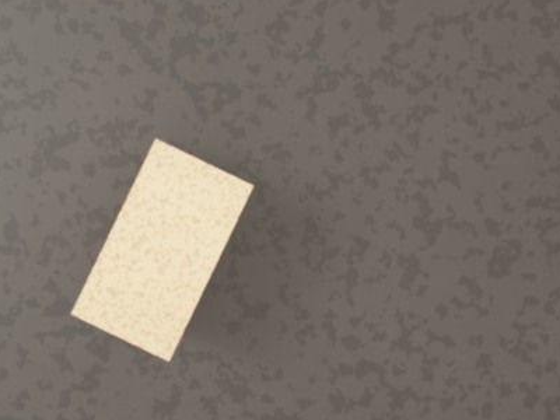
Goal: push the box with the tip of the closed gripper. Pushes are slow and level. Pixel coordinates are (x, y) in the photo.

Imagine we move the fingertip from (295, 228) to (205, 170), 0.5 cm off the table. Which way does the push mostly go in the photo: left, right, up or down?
left

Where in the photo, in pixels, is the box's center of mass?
(165, 244)

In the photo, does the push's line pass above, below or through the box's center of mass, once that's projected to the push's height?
Above it

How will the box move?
It slides, and turns counterclockwise by about 35° (seen from above).
